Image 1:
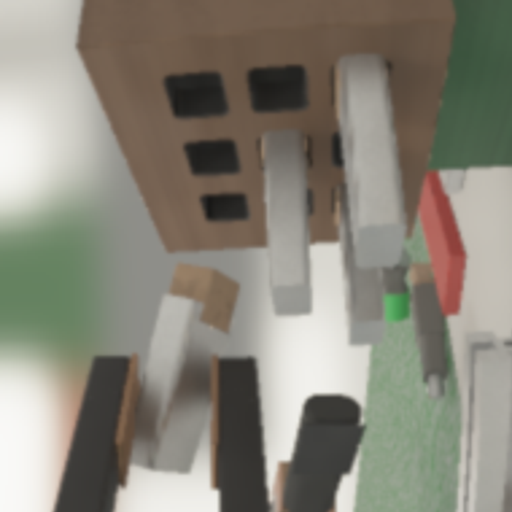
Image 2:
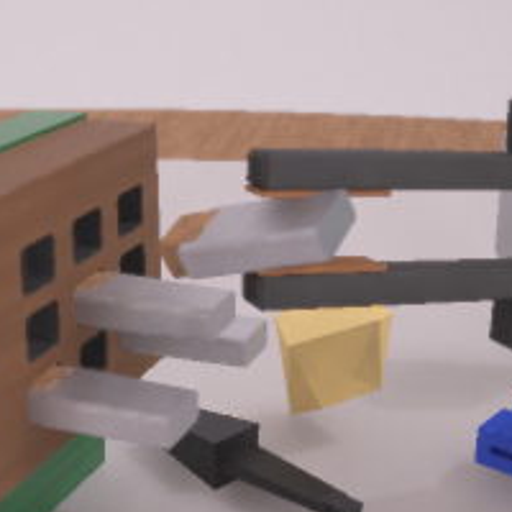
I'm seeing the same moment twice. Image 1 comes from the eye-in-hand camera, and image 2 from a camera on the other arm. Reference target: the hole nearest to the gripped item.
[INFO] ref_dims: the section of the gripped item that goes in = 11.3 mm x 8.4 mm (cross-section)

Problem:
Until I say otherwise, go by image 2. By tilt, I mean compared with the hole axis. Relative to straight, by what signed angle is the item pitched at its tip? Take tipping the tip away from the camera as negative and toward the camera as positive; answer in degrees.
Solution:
-16°
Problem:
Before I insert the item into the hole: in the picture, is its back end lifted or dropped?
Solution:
Lifted
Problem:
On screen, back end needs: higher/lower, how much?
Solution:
Lower, 12°
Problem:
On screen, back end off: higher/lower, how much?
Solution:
Higher, 12°
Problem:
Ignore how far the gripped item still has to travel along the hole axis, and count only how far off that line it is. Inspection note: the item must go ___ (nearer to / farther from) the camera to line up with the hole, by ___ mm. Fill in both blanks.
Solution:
Farther from, 4 mm
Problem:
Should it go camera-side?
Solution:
No.
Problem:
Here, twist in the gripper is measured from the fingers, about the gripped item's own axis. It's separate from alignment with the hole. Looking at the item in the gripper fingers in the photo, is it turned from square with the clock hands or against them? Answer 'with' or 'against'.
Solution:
against
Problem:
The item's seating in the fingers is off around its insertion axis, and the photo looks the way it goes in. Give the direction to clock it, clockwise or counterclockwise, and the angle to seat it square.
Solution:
clockwise, 28°
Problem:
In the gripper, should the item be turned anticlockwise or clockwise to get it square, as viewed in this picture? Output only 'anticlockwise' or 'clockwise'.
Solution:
clockwise
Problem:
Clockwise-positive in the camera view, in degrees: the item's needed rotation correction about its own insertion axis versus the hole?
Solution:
18°
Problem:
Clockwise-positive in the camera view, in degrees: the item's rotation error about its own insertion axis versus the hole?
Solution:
-18°
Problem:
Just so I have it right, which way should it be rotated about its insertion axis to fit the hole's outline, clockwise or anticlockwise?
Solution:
Clockwise
